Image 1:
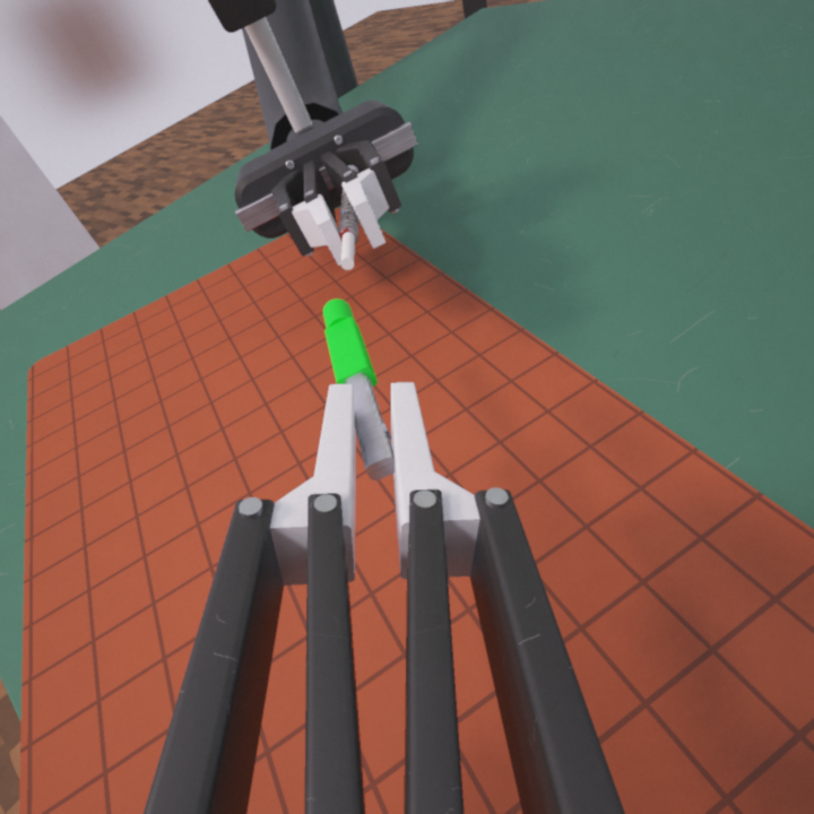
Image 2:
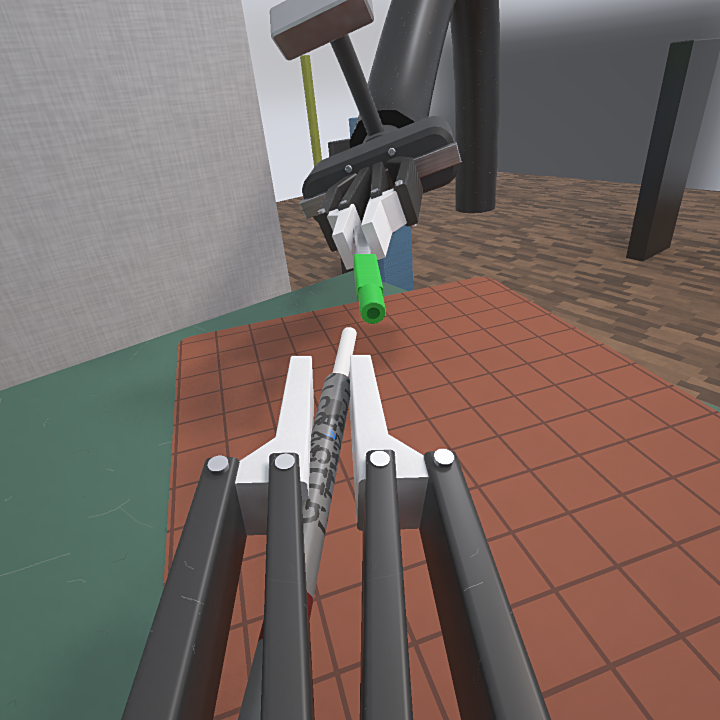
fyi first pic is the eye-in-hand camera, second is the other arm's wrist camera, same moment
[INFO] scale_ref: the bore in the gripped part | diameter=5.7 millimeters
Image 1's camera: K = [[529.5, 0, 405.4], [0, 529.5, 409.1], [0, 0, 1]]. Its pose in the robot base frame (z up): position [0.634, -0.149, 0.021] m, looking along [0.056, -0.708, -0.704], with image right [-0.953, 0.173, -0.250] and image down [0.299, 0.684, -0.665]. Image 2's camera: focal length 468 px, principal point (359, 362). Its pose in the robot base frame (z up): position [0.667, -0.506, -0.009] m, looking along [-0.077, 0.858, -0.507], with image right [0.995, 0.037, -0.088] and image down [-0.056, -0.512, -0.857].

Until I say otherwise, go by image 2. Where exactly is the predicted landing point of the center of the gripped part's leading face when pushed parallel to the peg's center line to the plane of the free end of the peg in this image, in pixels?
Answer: (367, 348)

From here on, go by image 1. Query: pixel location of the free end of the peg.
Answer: (347, 263)

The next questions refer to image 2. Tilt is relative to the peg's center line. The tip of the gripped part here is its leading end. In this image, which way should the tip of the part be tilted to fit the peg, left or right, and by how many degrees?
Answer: Left, 9 degrees

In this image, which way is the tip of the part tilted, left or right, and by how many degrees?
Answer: Right, 9 degrees

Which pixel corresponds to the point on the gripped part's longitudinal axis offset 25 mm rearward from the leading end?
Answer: (368, 285)

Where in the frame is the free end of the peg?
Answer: (349, 333)

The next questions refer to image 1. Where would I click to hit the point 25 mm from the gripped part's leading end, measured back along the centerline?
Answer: (345, 342)

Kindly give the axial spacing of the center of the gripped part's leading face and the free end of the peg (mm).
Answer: 25.2 mm

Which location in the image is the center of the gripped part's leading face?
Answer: (337, 311)

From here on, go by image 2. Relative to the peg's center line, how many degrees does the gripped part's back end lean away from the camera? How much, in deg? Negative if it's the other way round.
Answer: +2

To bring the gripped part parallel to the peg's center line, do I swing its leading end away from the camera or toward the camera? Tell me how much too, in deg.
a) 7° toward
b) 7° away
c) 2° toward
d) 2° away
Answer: d

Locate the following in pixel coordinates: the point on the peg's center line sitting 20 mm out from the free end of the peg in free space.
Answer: (355, 305)

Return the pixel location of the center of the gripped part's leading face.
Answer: (373, 313)

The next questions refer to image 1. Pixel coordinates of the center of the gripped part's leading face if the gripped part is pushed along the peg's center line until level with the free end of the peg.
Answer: (339, 283)

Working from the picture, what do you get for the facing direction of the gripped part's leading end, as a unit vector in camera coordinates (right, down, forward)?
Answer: [-0.23, -0.57, 0.79]

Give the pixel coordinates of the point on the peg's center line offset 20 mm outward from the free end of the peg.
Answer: (346, 285)

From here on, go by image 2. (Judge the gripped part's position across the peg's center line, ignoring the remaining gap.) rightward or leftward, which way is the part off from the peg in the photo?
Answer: rightward

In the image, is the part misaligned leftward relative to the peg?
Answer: No

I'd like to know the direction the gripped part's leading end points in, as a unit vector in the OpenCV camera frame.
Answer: [0.06, 0.60, -0.80]

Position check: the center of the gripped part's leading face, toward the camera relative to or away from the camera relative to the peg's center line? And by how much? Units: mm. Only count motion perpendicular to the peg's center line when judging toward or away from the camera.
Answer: Away, 5.3 mm

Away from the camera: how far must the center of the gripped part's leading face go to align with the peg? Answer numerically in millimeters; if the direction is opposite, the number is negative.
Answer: -5.3

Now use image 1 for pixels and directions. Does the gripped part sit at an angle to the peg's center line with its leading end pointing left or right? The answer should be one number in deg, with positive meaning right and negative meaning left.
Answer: -9

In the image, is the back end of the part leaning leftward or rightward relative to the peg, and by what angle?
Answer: Rightward, 9°
